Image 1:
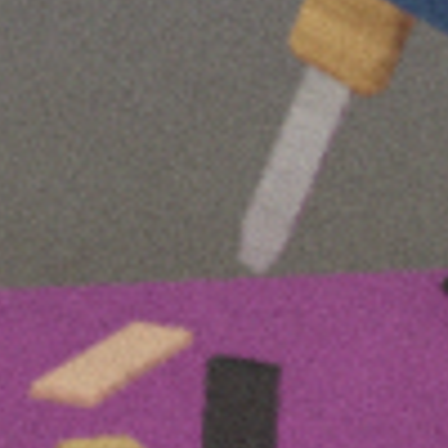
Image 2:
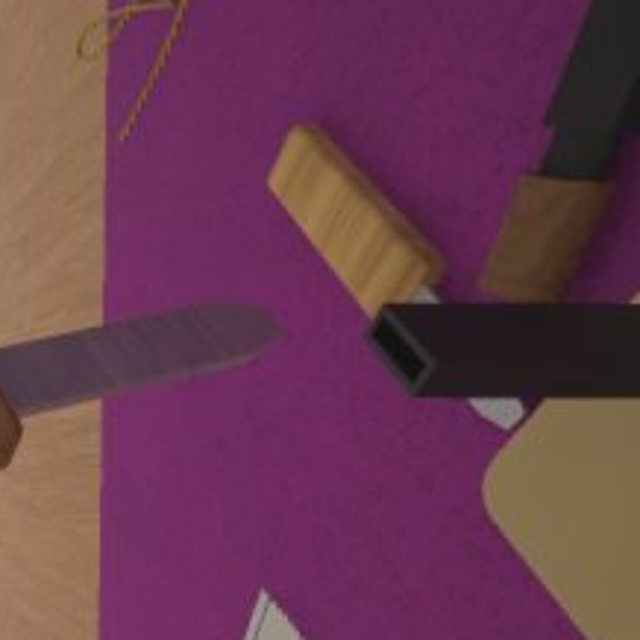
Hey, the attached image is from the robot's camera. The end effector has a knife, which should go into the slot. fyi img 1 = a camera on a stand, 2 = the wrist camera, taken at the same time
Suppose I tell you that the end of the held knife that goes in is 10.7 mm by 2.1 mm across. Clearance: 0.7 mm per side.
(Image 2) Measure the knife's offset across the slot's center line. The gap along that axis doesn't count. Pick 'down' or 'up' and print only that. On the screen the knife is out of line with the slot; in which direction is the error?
up
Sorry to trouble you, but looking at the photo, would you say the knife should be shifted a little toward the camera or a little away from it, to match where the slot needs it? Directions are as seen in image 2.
away
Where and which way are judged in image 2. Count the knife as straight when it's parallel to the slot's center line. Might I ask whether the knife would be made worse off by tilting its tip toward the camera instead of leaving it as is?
No
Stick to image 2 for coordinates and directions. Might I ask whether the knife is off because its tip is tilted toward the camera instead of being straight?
No
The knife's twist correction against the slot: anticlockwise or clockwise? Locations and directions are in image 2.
The twist correction is anticlockwise.
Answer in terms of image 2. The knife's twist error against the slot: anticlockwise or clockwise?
The twist error is clockwise.
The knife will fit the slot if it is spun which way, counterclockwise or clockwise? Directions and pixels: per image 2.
counterclockwise
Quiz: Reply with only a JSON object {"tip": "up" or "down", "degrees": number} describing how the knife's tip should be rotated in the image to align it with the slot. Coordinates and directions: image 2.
{"tip": "down", "degrees": 11}
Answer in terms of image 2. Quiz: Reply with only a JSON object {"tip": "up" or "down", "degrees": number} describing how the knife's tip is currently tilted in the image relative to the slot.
{"tip": "up", "degrees": 11}
